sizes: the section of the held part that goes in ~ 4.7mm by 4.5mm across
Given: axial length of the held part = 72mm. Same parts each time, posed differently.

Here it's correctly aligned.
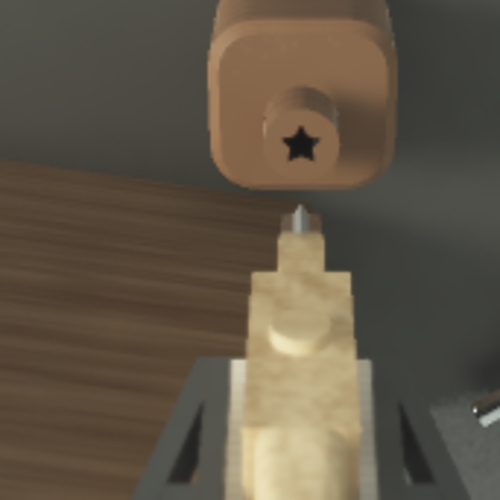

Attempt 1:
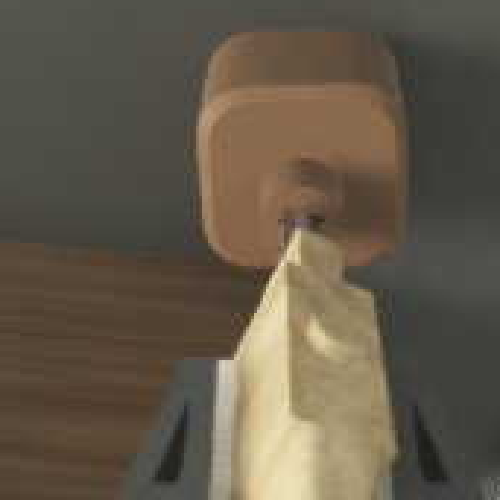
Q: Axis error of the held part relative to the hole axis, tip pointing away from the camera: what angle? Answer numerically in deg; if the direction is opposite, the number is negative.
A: 0
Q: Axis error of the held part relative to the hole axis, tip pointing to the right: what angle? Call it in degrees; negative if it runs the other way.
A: -2
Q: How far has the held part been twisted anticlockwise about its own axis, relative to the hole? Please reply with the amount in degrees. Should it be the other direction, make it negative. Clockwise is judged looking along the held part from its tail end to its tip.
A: -27
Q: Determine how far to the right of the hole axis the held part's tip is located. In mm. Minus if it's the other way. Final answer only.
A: -0.6
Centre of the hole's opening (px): (302, 225)
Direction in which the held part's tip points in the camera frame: [-0.03, -0.47, 0.88]

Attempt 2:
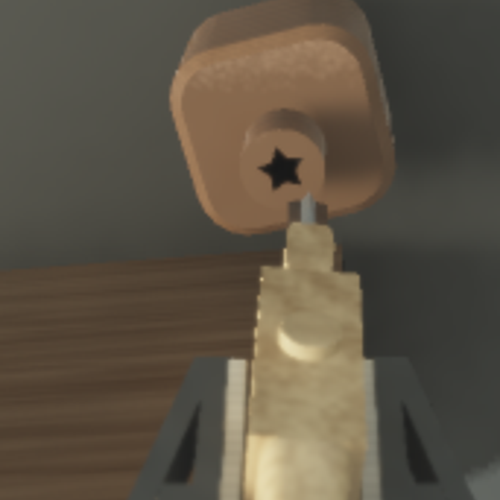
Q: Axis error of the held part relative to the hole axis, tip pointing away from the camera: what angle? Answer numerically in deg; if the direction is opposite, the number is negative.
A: -8
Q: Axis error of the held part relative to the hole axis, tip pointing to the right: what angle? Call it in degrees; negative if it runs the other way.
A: -1
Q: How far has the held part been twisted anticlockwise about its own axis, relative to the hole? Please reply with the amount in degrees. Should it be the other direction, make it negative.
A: -20
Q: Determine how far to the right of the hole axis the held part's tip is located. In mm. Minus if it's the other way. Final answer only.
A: 3.5
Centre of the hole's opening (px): (282, 170)
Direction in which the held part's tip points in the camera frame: [0.02, -0.51, 0.86]

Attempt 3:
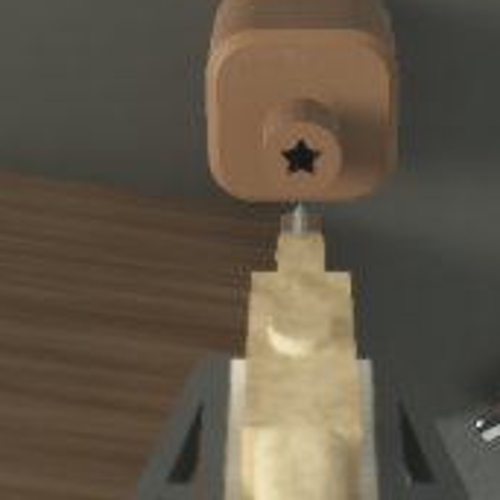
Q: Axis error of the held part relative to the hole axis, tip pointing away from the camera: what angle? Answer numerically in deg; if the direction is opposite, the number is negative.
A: 0
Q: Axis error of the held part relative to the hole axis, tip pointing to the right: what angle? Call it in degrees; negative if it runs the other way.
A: 0
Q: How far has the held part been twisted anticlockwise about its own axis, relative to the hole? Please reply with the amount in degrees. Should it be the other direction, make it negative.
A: 0
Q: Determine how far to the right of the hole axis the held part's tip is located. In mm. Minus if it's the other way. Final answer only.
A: -0.1
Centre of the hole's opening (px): (301, 158)
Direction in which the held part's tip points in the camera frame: [0.00, -0.47, 0.88]

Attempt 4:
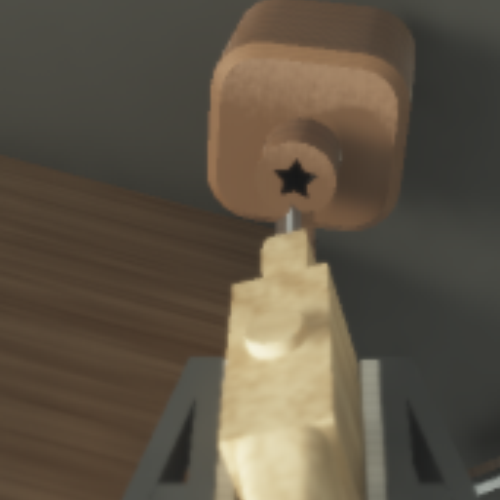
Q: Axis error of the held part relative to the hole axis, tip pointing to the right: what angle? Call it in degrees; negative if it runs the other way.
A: -7
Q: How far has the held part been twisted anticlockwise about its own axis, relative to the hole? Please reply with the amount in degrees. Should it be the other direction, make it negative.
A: 20
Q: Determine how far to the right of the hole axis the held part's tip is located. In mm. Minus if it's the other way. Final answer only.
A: 1.6
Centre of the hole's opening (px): (295, 179)
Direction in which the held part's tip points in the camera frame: [0.00, -0.47, 0.88]

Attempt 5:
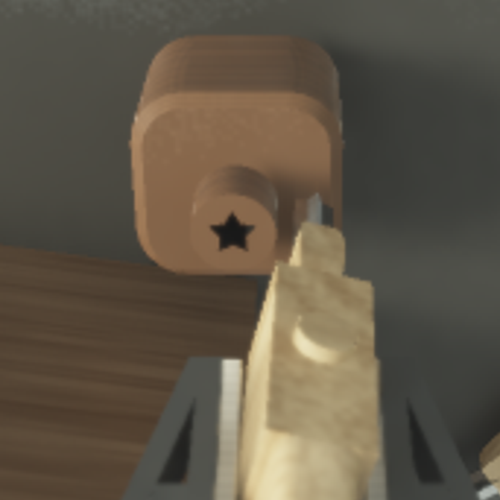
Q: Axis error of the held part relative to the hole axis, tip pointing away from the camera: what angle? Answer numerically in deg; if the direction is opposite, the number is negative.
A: -3
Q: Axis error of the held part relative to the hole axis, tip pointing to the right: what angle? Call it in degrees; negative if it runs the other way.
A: 1
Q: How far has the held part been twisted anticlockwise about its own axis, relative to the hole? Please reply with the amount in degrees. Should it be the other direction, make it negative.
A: -14
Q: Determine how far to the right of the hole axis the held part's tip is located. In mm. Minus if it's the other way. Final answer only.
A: 9.6
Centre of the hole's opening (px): (232, 233)
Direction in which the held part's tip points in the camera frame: [0.02, -0.51, 0.86]

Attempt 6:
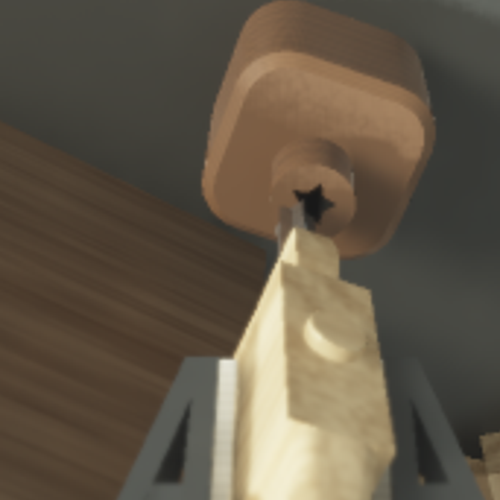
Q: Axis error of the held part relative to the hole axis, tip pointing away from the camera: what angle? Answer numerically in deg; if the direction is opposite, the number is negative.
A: -1
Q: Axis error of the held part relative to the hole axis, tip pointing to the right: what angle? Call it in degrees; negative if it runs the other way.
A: -2
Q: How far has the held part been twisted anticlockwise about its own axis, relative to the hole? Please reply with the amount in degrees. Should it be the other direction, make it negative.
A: -2
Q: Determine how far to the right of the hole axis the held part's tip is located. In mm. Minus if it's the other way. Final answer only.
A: -2.3
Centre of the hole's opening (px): (312, 203)
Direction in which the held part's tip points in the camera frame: [-0.04, -0.48, 0.88]

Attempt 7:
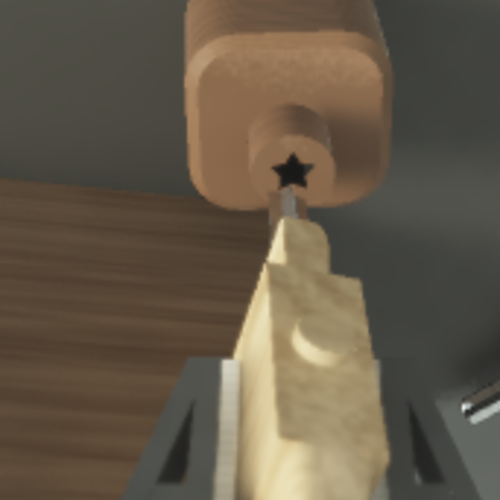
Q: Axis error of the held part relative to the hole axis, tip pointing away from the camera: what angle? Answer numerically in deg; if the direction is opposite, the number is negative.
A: 0
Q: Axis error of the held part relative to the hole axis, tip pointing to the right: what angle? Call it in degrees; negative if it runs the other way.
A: 1
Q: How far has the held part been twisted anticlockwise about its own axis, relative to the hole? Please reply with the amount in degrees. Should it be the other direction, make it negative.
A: -16
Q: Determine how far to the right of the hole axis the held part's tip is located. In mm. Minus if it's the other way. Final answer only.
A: -1.4
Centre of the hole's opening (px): (292, 172)
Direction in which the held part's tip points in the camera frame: [-0.06, -0.55, 0.84]
